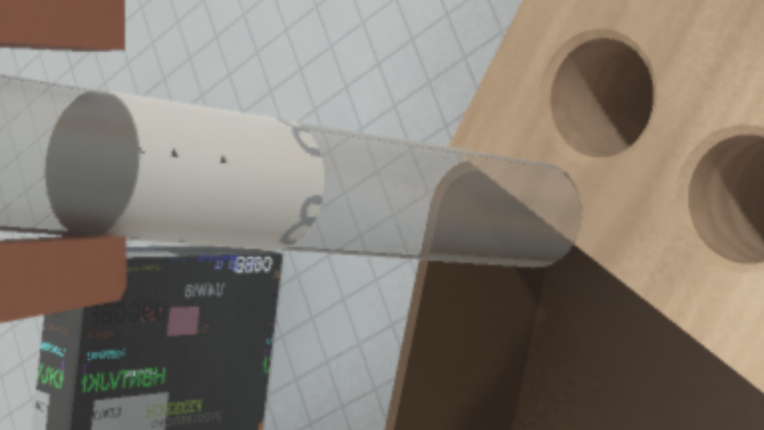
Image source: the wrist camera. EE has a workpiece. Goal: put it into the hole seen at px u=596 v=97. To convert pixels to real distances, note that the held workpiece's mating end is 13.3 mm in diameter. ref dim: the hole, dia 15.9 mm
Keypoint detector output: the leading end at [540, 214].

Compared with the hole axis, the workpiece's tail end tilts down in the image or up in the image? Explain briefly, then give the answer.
Leading end at [540, 214]
50 mm back along its center line: [262, 182]
If it were straight, that would be at [259, 212]
The difference has a component of 30.1 px up in the image
At about 9.91 px/mm, that's 30.1 / 9.91 = 3.0 mm
Its tail end leans asin(3.0 / 50) = 3° that way, so its leading end points down in the image
=> Up
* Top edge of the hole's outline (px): [599, 37]
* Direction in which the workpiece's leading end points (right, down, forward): [0.67, 0.11, 0.74]
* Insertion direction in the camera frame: [0.68, 0.05, 0.74]
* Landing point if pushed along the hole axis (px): [591, 215]
